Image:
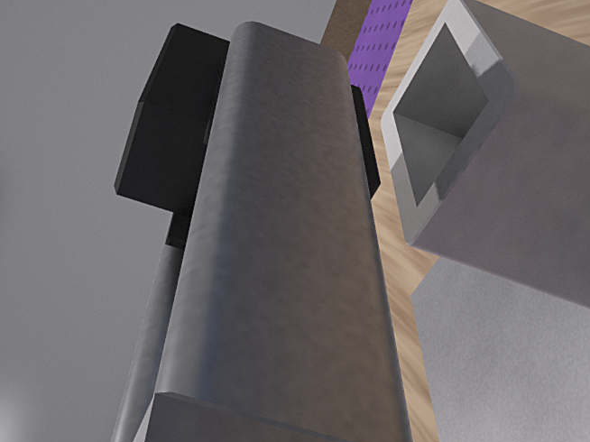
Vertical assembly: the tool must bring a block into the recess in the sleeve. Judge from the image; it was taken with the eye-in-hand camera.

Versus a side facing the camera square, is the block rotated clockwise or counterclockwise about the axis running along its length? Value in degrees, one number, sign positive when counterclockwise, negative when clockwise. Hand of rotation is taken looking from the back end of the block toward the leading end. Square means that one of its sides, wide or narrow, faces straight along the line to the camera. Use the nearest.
-31
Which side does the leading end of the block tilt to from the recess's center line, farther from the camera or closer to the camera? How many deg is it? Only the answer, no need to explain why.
1° farther
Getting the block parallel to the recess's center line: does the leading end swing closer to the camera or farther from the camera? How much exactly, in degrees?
1° closer
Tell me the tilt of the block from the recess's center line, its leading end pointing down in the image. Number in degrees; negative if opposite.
-1
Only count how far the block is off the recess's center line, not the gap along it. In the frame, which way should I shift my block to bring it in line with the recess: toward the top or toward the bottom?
top
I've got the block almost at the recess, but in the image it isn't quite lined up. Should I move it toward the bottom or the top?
top
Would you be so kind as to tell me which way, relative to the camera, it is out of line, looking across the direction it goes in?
Toward the camera
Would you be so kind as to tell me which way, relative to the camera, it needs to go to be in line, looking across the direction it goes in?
Away from the camera
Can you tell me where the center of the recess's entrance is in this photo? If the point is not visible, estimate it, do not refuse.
[432, 107]
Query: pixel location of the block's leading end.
[350, 169]
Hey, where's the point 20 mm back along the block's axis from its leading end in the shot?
[250, 136]
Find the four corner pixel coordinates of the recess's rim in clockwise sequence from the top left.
[445, 21], [488, 100], [416, 207], [392, 112]
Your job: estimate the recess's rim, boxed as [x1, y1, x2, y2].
[392, 21, 488, 207]
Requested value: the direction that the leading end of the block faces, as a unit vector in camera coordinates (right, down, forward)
[0.94, 0.31, 0.12]
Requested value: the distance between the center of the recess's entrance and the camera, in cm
12.5 cm
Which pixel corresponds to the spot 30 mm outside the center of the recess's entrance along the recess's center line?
[290, 53]
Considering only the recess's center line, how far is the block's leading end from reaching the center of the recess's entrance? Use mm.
12 mm
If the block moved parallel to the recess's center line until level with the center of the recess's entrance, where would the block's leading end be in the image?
[411, 191]
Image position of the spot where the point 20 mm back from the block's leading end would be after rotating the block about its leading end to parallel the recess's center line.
[250, 133]
